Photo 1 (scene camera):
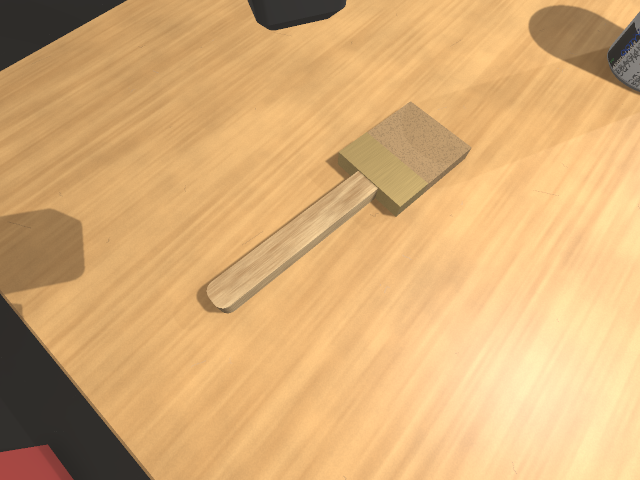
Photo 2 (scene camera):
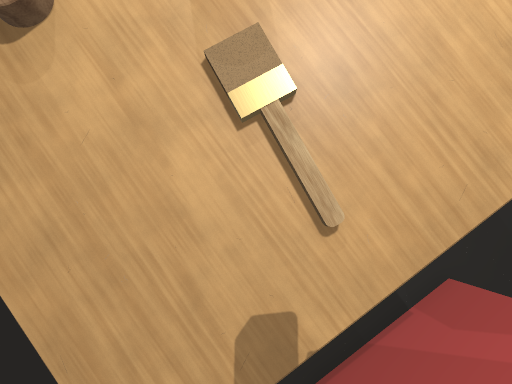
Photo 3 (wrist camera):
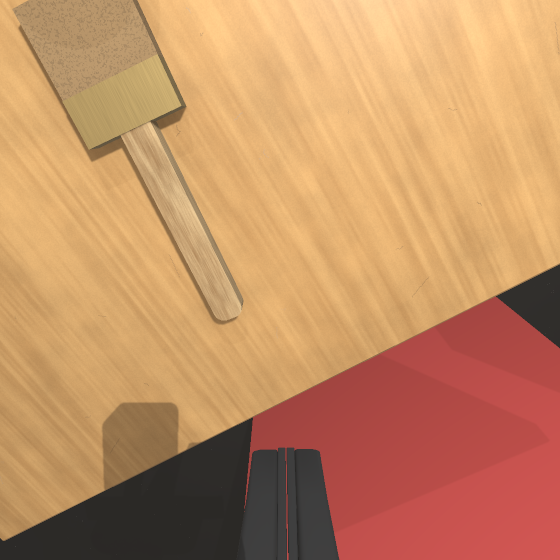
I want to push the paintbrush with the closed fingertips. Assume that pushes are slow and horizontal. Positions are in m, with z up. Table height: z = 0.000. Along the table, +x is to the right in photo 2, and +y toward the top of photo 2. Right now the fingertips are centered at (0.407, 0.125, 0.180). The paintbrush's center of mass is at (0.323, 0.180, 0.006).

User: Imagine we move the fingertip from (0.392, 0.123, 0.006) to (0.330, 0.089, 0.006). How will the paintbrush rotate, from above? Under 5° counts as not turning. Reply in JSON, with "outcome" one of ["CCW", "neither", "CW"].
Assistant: {"outcome": "CW"}
